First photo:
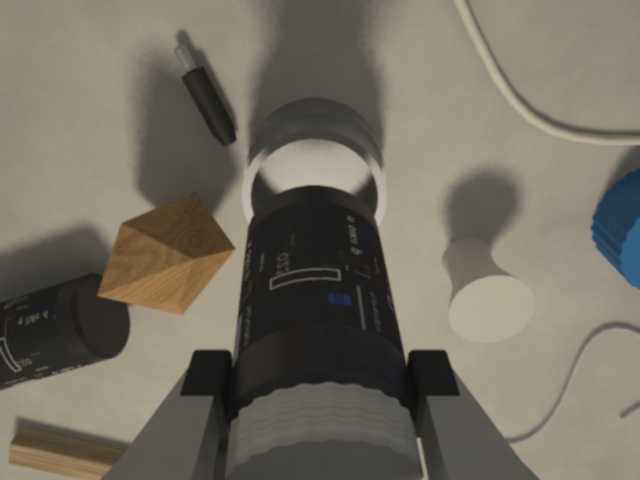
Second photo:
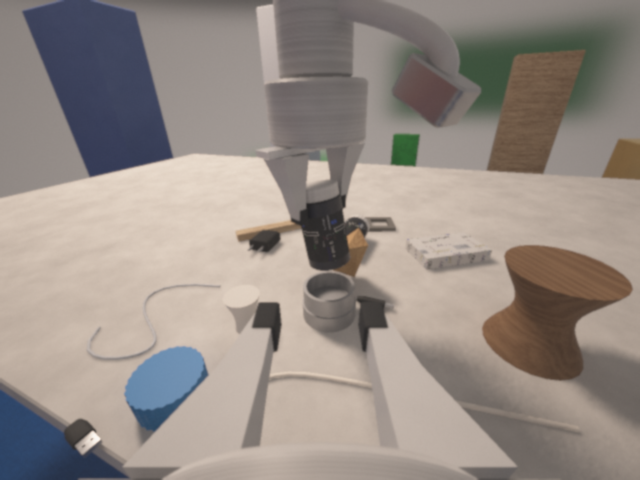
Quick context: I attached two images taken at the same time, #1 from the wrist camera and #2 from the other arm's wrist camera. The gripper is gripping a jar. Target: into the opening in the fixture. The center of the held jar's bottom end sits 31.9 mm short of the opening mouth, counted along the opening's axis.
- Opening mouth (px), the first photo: x=314, y=200
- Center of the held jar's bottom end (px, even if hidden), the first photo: x=312, y=235
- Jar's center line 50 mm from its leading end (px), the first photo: x=318, y=357
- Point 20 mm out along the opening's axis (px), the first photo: x=313, y=224
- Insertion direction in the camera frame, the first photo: [0.00, -0.50, 0.87]
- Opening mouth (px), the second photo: x=328, y=285
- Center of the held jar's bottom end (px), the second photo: x=330, y=261
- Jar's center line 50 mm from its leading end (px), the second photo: x=321, y=217
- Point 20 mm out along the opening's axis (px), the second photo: x=328, y=270
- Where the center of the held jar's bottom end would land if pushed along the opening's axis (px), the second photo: x=330, y=286
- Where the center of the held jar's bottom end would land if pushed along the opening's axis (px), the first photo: x=313, y=196
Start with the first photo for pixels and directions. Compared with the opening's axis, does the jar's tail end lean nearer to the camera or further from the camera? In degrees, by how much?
Further, 10°
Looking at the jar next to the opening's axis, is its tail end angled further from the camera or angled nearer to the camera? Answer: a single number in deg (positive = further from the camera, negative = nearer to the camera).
+10
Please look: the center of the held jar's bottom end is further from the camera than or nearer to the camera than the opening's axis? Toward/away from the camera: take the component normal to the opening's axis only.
Nearer
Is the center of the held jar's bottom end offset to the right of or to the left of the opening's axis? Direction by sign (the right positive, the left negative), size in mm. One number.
-0.2
